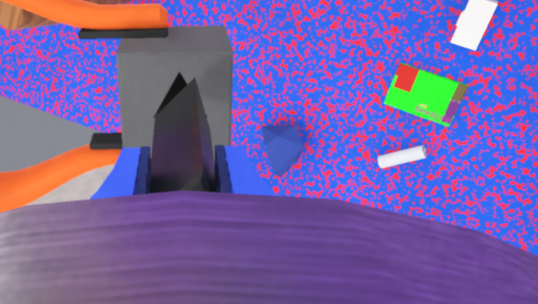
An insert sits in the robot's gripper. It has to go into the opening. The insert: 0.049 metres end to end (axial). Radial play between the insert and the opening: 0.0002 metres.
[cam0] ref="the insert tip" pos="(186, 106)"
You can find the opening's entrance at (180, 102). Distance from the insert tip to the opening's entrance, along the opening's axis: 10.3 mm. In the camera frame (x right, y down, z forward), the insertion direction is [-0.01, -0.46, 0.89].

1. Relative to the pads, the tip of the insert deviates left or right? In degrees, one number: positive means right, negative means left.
0

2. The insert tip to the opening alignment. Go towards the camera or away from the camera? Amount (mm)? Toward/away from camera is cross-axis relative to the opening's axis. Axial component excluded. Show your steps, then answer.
Tip at (186, 106), opening at (180, 102)
Gap along the axis ≈ 10.3 mm
Pushed straight in, it lands at (186, 92)
Its miss has a component of 9.6 px towards the camera
Scale that way ≈ 3.81 px/mm
Offset = 9.6 / 3.81 = 2.5 mm
Answer: Away, 2.5 mm

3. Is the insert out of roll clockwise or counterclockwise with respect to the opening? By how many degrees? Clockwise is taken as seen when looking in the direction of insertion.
Clockwise, 15°

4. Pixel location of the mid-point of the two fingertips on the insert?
(182, 163)

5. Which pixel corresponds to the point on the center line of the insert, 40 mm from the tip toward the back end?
(189, 186)

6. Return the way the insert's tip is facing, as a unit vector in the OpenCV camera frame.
[-0.01, -0.46, 0.89]
